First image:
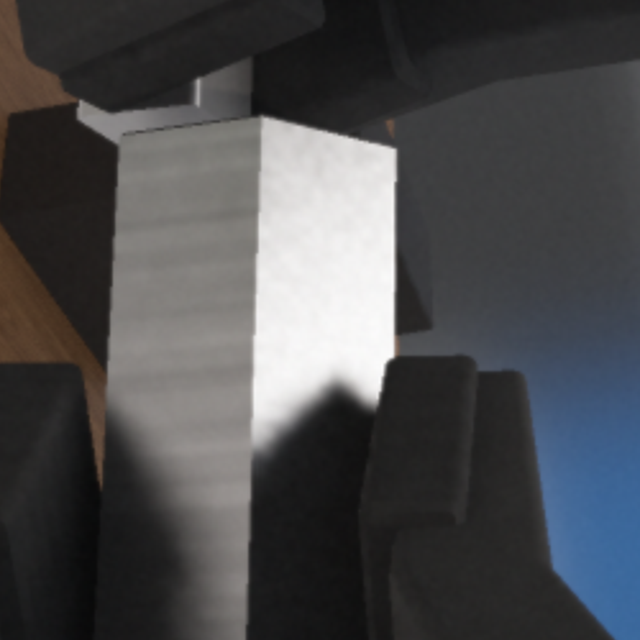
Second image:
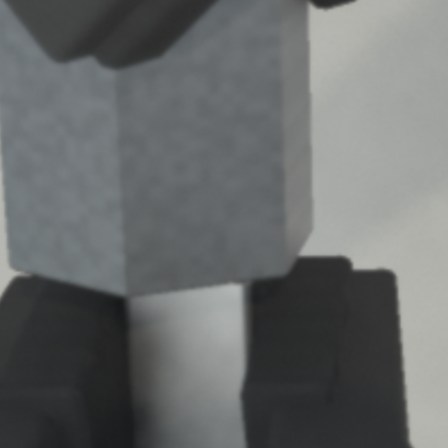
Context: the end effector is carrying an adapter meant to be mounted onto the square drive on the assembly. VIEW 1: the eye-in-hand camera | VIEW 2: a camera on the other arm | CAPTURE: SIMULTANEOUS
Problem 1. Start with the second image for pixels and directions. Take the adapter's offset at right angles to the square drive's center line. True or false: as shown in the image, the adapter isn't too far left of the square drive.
False
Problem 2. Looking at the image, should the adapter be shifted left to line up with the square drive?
No
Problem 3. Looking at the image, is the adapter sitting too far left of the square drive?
Yes
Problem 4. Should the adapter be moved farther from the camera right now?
Yes
